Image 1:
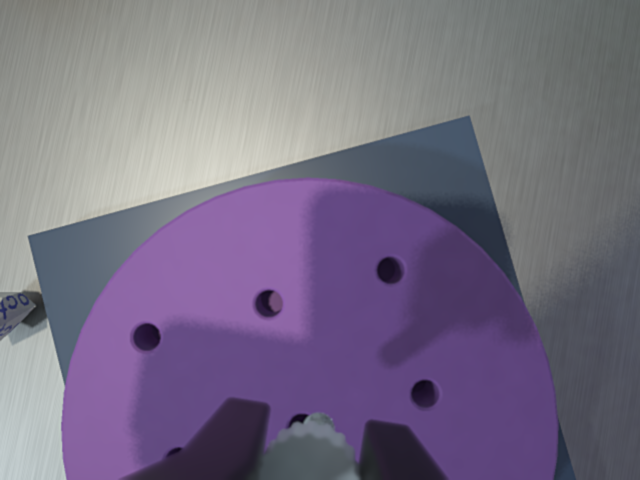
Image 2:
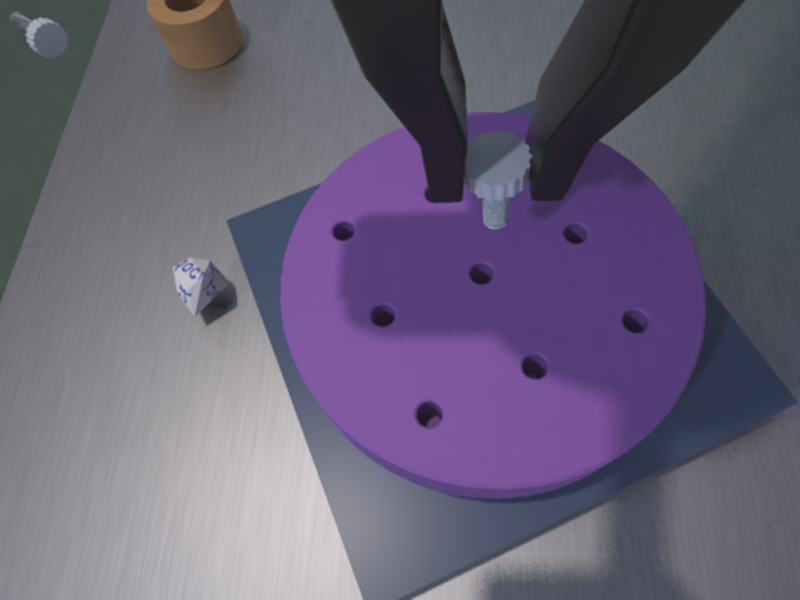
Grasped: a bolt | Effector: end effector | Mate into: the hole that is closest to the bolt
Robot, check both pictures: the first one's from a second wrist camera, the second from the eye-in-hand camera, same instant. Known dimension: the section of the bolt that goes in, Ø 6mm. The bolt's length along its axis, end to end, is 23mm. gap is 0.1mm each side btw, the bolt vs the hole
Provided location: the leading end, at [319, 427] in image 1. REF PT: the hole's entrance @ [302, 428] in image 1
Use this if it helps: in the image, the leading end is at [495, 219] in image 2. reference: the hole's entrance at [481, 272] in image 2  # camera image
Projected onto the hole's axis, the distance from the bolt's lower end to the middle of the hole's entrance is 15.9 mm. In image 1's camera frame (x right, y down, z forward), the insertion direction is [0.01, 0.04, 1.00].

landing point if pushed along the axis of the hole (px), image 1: [318, 402]
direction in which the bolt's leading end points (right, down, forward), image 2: [0.14, 0.42, 0.90]
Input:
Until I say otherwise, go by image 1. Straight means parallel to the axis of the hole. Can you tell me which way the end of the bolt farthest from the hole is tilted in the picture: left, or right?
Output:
Left
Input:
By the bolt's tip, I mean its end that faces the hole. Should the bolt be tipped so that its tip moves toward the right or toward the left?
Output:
Its tip should move toward the left.
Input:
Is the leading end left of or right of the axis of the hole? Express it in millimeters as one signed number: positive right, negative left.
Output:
+3.4
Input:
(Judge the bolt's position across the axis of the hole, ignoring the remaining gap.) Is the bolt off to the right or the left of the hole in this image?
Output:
The right
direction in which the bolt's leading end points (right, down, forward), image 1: [0.09, 0.05, 0.99]
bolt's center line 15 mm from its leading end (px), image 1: [312, 461]
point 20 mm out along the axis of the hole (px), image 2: [487, 232]
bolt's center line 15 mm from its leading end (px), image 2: [495, 181]
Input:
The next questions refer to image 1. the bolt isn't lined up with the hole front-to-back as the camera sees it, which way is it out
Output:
forward, toward the camera
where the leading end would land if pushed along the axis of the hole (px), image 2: [490, 252]
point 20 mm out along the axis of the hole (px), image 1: [299, 468]
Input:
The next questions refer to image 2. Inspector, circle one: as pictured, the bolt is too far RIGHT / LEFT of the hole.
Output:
Right
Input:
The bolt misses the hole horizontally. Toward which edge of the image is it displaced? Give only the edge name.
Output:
right
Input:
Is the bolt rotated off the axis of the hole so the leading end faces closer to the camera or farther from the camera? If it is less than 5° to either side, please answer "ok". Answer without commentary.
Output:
ok
